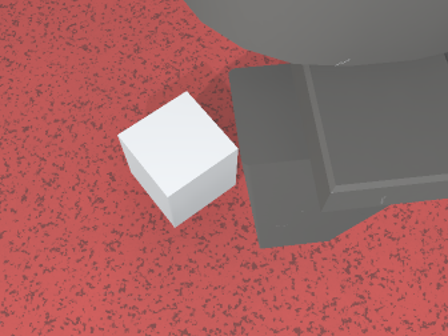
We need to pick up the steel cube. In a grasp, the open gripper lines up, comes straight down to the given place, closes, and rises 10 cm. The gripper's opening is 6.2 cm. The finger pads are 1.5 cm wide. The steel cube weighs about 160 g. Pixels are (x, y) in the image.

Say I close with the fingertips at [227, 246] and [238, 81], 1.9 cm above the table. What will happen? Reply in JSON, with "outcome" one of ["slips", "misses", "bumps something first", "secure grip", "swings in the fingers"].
{"outcome": "slips"}
